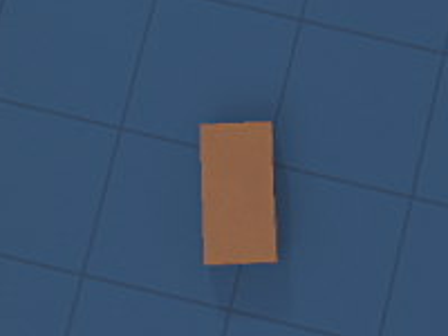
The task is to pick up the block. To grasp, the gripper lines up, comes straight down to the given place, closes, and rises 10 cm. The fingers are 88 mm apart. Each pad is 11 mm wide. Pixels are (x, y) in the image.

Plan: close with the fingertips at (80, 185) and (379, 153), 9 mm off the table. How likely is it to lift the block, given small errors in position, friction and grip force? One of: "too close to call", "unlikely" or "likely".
too close to call
